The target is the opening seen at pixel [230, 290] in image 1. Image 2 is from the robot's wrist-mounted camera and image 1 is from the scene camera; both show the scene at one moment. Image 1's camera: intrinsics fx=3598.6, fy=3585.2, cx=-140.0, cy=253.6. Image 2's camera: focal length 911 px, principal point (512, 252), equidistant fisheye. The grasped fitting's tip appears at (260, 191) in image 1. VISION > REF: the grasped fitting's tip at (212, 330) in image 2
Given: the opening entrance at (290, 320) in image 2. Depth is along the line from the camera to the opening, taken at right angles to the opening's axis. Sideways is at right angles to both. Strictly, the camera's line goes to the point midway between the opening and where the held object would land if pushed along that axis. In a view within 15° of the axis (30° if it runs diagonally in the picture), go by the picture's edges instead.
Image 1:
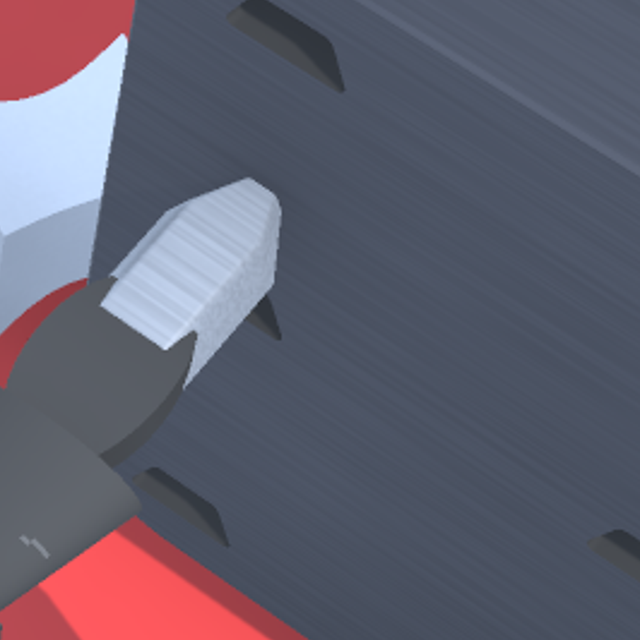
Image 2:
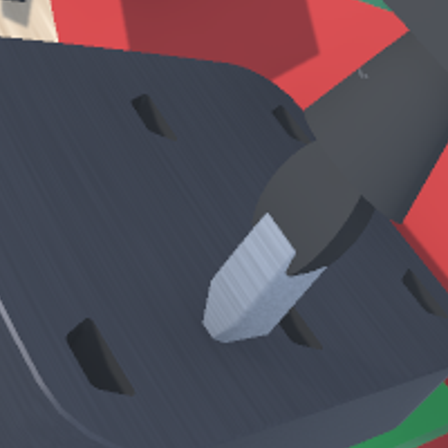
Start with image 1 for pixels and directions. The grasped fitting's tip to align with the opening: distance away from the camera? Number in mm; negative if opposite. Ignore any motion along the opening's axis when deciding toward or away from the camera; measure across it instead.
13.9

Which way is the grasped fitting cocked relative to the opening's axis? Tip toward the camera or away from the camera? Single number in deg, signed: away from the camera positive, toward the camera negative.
-5

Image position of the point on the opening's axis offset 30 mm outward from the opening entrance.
(6, 527)

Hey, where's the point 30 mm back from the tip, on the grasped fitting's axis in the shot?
(28, 457)

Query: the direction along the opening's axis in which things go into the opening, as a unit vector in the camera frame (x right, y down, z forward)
[0.63, -0.61, 0.48]

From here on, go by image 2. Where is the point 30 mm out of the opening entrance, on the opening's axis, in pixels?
(423, 160)

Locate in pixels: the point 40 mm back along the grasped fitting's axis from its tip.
(421, 84)

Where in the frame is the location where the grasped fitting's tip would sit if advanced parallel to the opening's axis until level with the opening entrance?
(211, 331)

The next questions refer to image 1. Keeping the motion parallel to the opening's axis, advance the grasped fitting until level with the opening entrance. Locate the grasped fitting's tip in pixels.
(262, 190)

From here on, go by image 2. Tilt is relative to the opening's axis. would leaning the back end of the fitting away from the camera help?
no

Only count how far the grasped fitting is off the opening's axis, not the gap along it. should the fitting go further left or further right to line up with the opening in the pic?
further right
